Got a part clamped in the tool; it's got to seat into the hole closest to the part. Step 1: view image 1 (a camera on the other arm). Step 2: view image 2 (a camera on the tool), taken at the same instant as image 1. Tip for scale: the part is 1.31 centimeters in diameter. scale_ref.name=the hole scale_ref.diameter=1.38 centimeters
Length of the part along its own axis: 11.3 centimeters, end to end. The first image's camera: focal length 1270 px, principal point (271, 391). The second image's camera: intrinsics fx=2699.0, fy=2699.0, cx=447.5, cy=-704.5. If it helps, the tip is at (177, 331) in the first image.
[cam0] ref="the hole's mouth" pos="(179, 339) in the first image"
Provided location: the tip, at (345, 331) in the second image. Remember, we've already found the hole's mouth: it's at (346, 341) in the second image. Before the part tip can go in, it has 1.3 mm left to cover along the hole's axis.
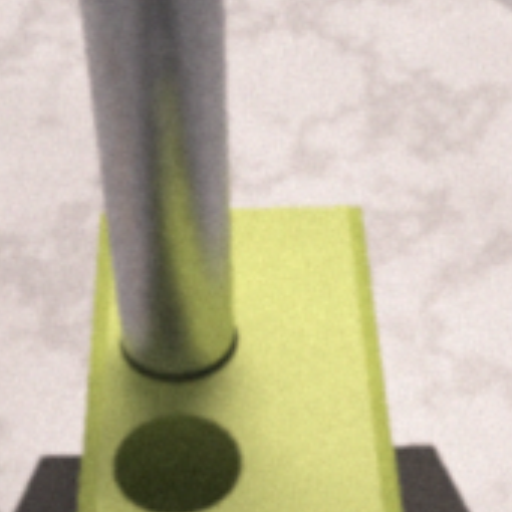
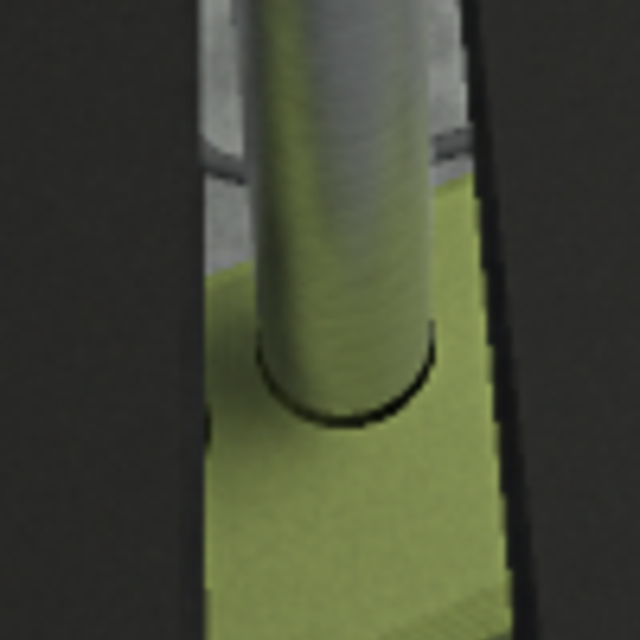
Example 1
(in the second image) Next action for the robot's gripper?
It's lined up and straight, so push it straight in.
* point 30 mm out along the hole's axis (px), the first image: (163, 127)
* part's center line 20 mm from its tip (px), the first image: (167, 196)
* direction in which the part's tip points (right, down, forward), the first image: [0.00, 0.66, 0.75]
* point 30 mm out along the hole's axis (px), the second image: (336, 123)
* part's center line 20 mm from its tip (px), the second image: (338, 189)
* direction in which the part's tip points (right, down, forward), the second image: [0.00, 0.76, 0.65]
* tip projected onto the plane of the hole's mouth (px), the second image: (345, 340)
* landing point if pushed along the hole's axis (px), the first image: (178, 339)
